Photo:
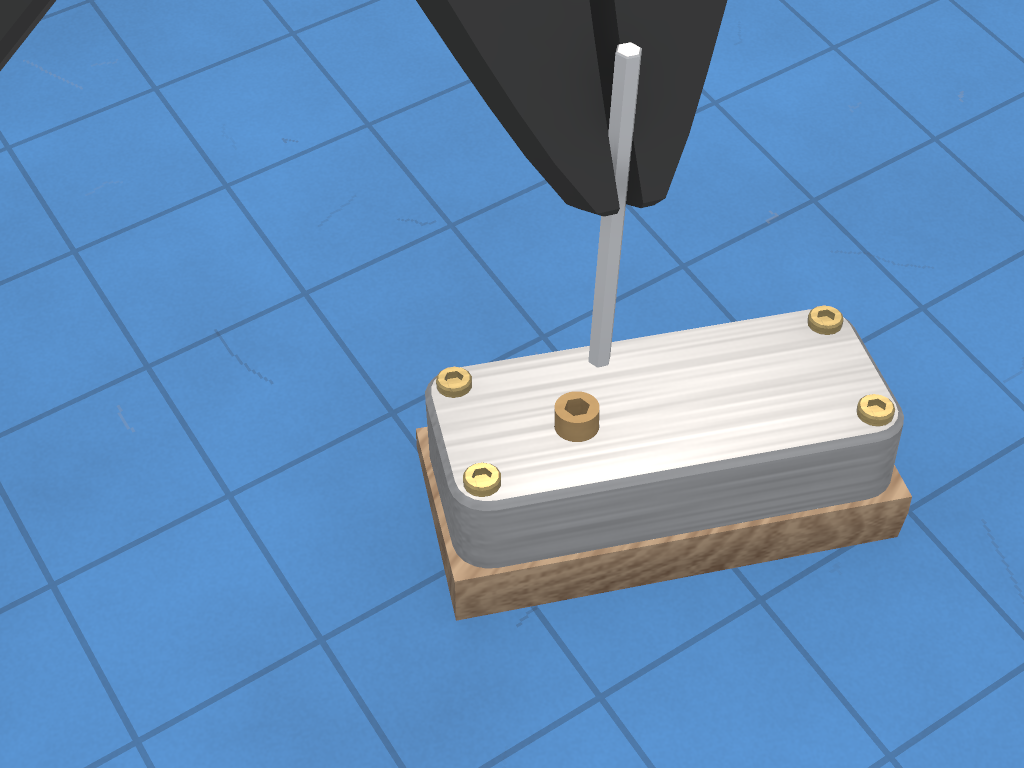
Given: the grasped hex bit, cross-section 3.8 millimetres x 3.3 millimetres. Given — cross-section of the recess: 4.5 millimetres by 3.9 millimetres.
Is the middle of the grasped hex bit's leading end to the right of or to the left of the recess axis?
Right
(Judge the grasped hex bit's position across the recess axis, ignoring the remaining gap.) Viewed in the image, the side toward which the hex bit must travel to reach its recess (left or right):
Left
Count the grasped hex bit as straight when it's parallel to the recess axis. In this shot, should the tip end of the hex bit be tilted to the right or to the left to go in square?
It should be tilted to the right.
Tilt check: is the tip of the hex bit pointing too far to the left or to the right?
left
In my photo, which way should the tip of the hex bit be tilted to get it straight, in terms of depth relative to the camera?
Toward the camera
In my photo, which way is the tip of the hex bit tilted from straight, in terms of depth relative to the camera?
Away from the camera
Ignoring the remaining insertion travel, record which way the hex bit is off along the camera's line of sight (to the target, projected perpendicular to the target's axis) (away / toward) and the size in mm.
Toward, 3 mm
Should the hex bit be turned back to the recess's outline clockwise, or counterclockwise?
clockwise
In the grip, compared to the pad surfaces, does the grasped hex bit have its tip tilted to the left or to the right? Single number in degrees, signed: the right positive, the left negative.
-1
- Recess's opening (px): [577, 406]
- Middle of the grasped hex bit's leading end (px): [599, 360]
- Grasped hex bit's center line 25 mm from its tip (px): [610, 246]
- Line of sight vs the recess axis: 45 degrees
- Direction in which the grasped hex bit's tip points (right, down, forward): [-0.02, 0.67, 0.74]
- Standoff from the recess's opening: 1.4 cm
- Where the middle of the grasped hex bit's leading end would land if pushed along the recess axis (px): [597, 418]
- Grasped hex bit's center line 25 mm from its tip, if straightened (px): [602, 239]
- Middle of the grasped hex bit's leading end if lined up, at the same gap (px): [578, 348]
